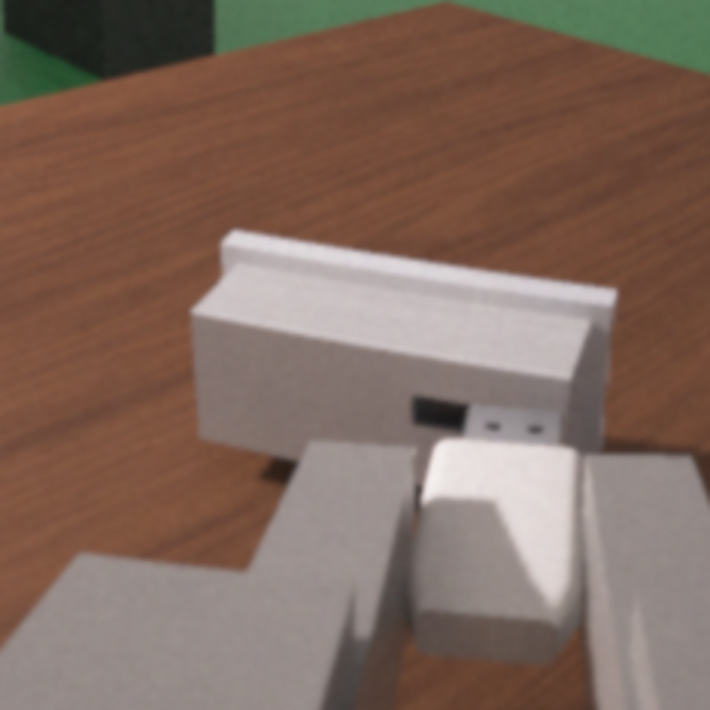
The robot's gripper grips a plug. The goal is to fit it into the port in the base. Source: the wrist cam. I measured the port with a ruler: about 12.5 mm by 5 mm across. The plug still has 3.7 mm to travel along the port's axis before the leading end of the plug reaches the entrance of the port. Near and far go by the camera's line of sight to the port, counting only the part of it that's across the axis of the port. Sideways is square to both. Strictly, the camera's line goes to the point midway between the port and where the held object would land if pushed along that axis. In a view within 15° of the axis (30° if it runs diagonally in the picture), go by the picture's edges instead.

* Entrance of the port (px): (455, 417)
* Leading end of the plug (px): (515, 422)
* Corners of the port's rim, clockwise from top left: (411, 394), (501, 409), (500, 440), (411, 424)
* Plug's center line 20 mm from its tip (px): (504, 502)
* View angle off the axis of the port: 36°
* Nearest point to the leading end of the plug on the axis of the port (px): (448, 432)
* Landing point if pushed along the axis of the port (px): (521, 407)

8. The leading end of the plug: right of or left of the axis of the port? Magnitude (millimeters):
7.5 mm right

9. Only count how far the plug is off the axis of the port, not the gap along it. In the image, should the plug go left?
Yes

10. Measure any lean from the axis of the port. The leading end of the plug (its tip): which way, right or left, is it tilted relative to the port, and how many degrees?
Left, 7°

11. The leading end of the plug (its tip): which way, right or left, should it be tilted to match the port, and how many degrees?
Right, 7°

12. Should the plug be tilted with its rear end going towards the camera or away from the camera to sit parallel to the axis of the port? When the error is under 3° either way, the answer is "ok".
Away

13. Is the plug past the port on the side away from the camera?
No

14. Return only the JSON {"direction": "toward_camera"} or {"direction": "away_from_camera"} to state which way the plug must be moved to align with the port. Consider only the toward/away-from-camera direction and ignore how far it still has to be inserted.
{"direction": "away_from_camera"}
